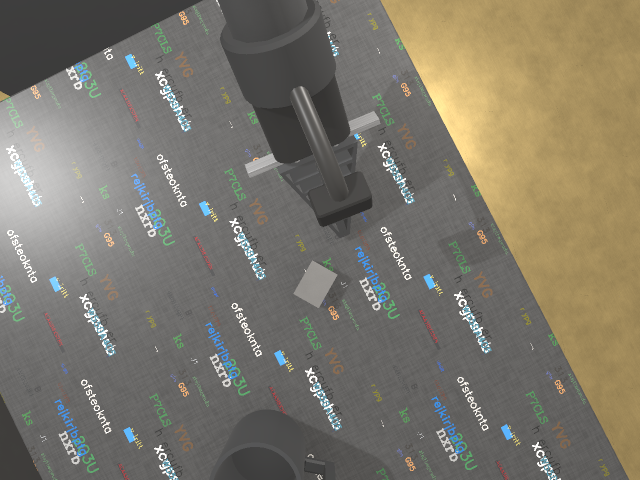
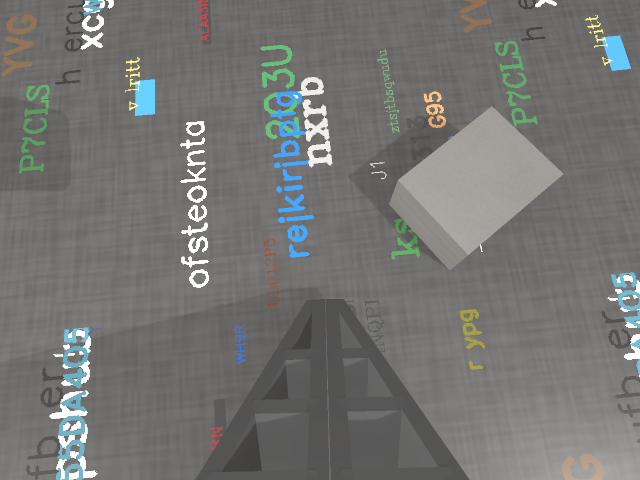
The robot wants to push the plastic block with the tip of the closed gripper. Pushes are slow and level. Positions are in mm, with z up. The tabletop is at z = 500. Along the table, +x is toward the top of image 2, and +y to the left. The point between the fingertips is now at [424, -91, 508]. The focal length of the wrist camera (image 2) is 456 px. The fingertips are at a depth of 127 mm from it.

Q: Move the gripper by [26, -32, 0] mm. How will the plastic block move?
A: It slides along with almost no turn.

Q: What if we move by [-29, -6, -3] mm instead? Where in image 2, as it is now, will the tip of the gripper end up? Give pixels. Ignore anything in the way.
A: [346, 421]

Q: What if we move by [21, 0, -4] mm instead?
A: [325, 242]
